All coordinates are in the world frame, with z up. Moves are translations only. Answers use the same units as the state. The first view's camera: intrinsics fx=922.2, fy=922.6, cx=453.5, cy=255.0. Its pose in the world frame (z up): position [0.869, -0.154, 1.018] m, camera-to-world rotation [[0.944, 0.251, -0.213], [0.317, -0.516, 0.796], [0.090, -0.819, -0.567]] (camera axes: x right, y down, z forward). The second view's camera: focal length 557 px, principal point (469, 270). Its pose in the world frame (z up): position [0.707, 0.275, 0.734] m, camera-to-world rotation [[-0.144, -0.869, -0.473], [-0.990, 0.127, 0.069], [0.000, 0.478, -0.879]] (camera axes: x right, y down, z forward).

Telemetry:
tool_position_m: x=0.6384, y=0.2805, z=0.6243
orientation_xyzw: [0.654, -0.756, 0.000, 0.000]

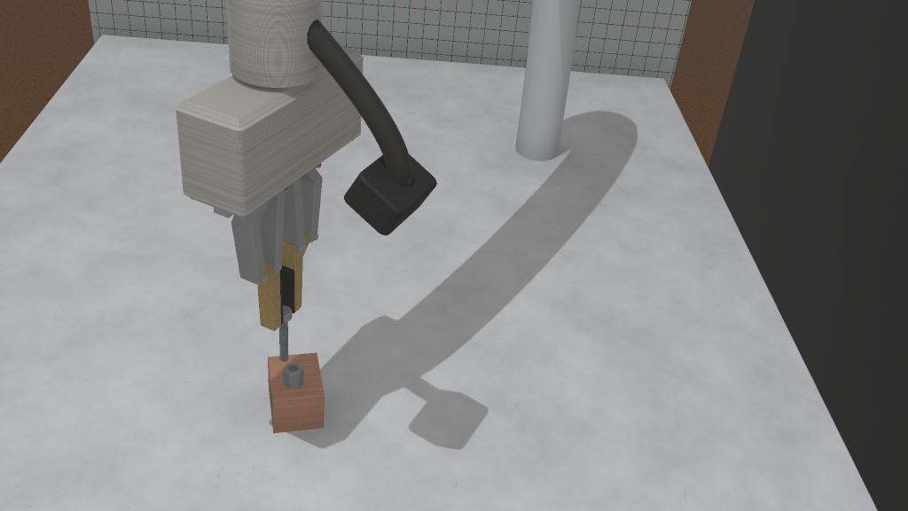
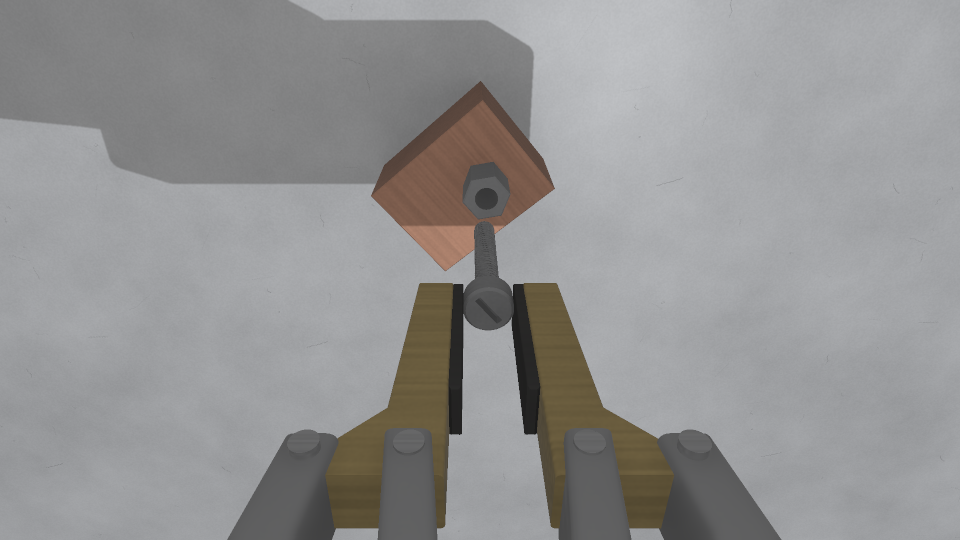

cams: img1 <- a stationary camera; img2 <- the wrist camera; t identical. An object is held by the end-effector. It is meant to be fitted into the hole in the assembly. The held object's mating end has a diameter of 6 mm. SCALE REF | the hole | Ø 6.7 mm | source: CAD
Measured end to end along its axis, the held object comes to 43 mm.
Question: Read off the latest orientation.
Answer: [0.654, -0.756, 0.000, 0.000]
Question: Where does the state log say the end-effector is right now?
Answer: x=0.6384, y=0.2805, z=0.6243
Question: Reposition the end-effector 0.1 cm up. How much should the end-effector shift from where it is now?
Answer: x=0.0000, y=0.0000, z=0.0010
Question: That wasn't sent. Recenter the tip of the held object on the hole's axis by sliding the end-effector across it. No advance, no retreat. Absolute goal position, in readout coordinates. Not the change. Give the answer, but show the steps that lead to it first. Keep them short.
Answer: Now at x=0.6384, y=0.2805, z=0.6243
Move by x=0.0079, y=-0.0018, z=0.0000
x: 0.6384 + 0.0079 = 0.6463
y: 0.2805 - 0.0018 = 0.2787
z: 0.6243 + 0.0000 = 0.6243
Answer: x=0.6463, y=0.2787, z=0.6243
